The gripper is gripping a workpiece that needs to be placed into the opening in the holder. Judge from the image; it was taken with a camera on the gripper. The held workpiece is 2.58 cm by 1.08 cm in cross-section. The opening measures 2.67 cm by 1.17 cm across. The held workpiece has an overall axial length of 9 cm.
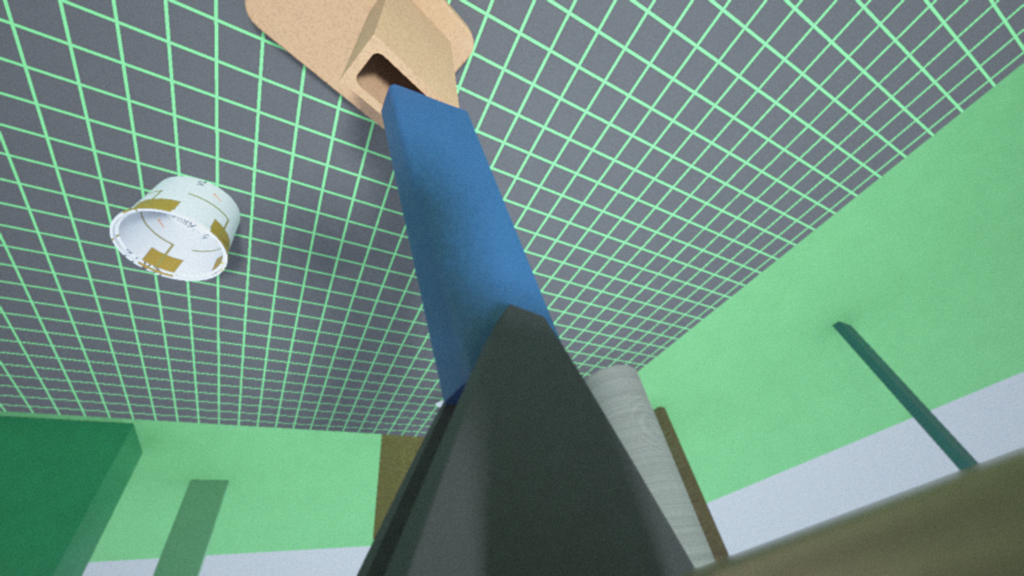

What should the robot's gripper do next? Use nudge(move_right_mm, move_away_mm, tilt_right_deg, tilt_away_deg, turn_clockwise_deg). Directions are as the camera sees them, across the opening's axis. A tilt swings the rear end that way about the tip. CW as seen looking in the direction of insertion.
nudge(-7.2, -1.7, -12, -8, 19)
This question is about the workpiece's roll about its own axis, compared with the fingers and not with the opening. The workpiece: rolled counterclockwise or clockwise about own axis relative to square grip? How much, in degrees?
counterclockwise, 1°
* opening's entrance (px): (403, 99)
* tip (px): (426, 113)
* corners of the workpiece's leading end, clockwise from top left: (390, 82), (470, 112), (456, 140), (379, 115)
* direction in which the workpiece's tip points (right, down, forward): [-0.30, -0.81, 0.50]
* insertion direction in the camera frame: [-0.14, -0.73, 0.67]
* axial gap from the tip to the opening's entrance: 3.4 mm
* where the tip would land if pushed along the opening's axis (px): (426, 109)
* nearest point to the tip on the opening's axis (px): (402, 103)
